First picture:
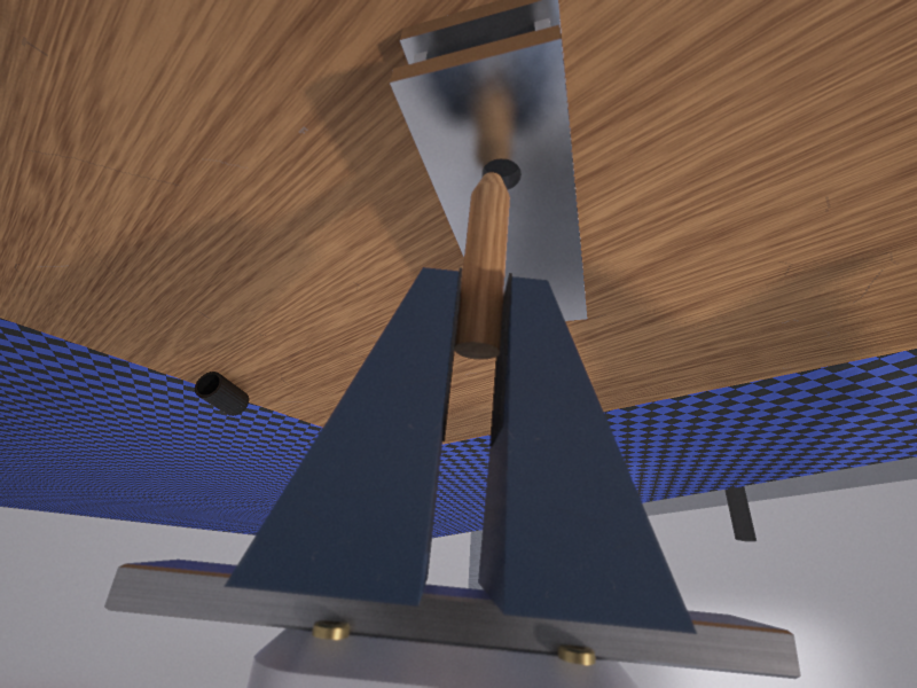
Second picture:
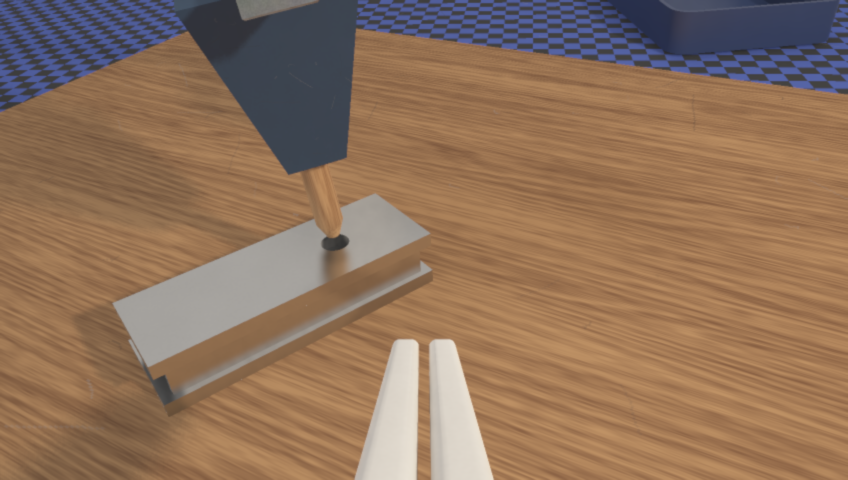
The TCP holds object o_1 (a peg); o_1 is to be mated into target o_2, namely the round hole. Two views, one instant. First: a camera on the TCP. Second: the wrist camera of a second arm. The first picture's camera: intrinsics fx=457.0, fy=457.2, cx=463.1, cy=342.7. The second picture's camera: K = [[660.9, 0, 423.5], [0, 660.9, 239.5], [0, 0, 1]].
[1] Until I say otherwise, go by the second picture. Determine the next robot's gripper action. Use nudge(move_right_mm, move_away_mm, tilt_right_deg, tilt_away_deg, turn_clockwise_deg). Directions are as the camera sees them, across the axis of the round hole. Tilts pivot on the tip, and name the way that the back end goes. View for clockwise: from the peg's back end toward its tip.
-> nudge(0.1, -2.2, 6, -1, 0)
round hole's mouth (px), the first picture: [501, 175]
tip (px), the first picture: [491, 179]
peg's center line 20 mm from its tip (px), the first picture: [485, 250]
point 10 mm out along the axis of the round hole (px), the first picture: [500, 205]
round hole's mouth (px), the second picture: [335, 242]
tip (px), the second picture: [333, 233]
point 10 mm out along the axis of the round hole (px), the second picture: [331, 217]
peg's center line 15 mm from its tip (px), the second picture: [322, 196]
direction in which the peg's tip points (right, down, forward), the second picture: [0.16, 0.80, 0.59]
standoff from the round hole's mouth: 2 mm
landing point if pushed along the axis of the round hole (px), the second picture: [334, 238]
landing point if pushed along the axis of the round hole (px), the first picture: [492, 174]

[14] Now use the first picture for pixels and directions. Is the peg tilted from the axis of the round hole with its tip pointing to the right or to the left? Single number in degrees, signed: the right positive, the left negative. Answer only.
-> 2

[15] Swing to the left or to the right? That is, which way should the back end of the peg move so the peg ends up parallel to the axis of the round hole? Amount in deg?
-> right, 2 degrees

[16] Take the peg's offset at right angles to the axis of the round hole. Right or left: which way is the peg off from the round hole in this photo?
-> It's off to the left.

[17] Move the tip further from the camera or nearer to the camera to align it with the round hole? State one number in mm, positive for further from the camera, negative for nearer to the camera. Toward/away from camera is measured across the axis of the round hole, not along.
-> 0

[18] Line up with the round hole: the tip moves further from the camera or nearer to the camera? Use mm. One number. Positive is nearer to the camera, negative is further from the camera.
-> 0
